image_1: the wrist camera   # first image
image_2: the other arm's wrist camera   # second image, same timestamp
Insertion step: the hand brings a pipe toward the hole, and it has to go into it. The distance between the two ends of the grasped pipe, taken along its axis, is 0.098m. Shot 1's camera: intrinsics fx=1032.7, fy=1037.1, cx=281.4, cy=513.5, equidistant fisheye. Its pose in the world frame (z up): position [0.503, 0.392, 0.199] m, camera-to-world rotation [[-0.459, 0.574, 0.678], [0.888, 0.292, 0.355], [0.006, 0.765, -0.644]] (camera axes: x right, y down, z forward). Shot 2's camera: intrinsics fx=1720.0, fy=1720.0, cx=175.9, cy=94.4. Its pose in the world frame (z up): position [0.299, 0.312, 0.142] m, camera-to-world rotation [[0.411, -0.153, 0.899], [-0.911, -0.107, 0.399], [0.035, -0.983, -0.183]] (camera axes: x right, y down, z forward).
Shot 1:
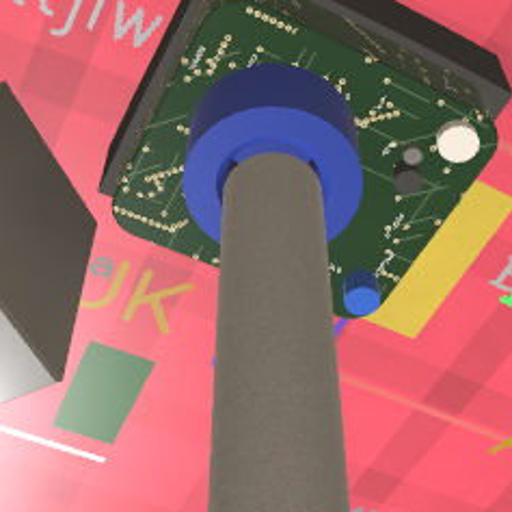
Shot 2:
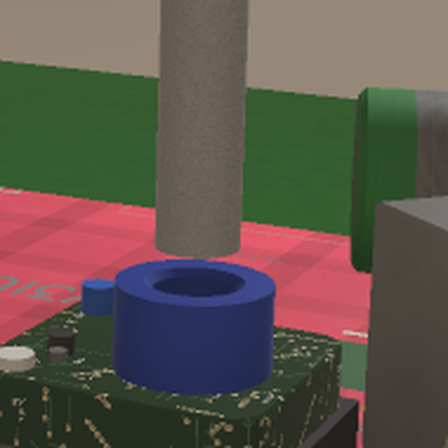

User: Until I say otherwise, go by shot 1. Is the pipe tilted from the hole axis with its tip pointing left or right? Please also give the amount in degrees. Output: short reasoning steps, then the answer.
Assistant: Tip at (272, 195)
50 mm back along its center line: (276, 403)
If it were straight, that would be at (272, 412)
The difference has a component of 4.2 px right
At about 8.08 px/mm, that's 4.2 / 8.08 = 0.5 mm
Its rear end leans asin(0.5 / 50) = 1° that way, so its tip points left
Final answer: left, 1°
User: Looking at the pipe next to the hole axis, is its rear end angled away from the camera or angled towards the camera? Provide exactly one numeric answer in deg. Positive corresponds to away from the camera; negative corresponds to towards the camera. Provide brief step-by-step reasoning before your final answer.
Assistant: Tip at (272, 195)
50 mm back along its center line: (276, 403)
If it were straight, that would be at (272, 412)
The difference has a component of 8.5 px towards the camera
At about 5.82 px/mm, that's 8.5 / 5.82 = 1.5 mm
Its rear end leans asin(1.5 / 50) = 2° that way, so its tip points away from the camera
Final answer: -2
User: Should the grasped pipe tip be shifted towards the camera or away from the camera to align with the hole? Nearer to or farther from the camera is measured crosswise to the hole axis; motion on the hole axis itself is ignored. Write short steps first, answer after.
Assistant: Shot 1: tip at (272, 195), hole at (272, 185)
Shot 2: tip at (197, 245), hole at (195, 281)
Let g be the gap along the axis, d the offset away from shot 1's camera, and s the offset to the right in shot 1
s ≈ 0.0 mm
In shot 1 it looks 1.6 mm out along the axis: 0.53 g + 0.85 d = 1.6
In shot 2 it looks 6.6 mm out along the axis: 0.96 g + 0.29 d - 0.02 s = 6.6
Solving: g = 7.8 mm, d = -3.0 mm
Final answer: away
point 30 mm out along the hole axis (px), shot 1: (272, 294)
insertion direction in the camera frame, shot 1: [-0.01, -0.76, 0.64]
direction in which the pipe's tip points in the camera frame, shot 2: [-0.03, 0.98, 0.21]
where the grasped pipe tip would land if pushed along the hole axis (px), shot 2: (195, 286)
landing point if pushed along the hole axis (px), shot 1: (272, 170)
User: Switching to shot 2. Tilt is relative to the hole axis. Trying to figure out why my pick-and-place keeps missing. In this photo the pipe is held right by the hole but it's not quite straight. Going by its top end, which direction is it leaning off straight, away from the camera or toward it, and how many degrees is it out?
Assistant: Toward the camera, 2°
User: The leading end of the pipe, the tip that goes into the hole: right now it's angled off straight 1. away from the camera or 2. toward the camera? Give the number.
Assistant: 1
